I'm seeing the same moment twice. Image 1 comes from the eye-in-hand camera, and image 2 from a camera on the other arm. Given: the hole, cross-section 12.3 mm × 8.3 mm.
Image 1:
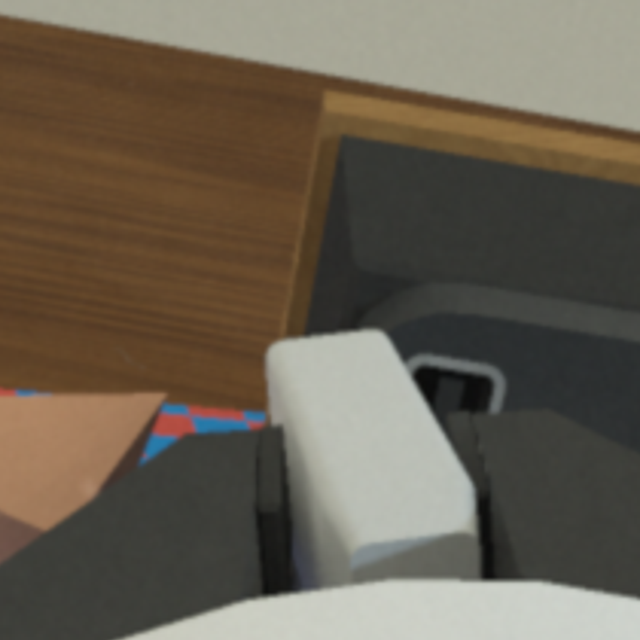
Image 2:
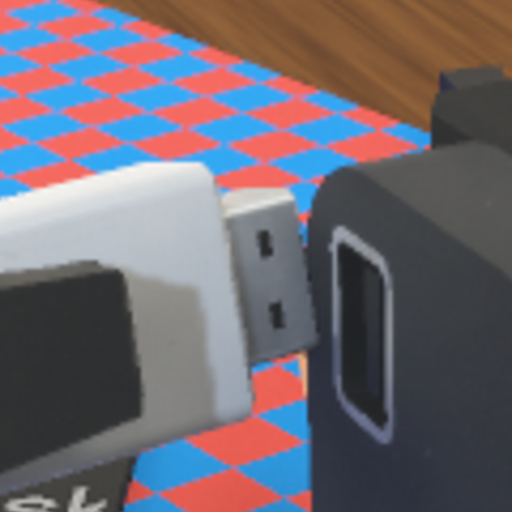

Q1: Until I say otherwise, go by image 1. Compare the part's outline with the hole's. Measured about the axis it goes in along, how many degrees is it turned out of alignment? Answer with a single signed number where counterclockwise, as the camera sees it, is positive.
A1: +14 degrees
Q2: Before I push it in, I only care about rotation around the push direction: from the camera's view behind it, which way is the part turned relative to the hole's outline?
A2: Counterclockwise
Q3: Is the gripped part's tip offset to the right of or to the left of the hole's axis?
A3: Left
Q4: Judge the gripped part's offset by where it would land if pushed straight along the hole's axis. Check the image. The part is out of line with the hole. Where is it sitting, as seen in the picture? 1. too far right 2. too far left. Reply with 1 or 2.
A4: 2
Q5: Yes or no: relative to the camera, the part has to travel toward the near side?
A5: No
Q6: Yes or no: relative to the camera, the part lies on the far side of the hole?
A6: No
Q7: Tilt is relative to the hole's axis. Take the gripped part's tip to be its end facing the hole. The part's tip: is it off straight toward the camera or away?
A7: Toward, by 3°.
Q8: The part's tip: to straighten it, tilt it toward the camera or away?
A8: Away, by 3°.
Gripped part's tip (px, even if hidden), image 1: [320, 398]
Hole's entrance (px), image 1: [443, 426]
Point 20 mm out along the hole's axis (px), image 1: [460, 508]
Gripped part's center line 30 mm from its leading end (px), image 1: [378, 532]
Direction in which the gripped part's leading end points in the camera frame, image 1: [-0.12, -0.32, 0.94]
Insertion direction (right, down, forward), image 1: [0.04, -0.29, 0.95]
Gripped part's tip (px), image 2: [282, 267]
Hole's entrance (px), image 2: [362, 335]
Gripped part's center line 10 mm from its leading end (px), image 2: [169, 298]
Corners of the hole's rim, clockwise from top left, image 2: [337, 235], [386, 272], [388, 435], [341, 395]
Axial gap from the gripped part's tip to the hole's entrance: 0.9 mm
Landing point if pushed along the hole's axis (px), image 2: [293, 265]
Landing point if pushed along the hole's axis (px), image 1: [320, 395]
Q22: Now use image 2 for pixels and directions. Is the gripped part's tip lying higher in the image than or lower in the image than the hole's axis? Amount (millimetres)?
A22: Higher, 6.0 mm
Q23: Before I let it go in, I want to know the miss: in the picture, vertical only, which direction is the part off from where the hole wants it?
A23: Up
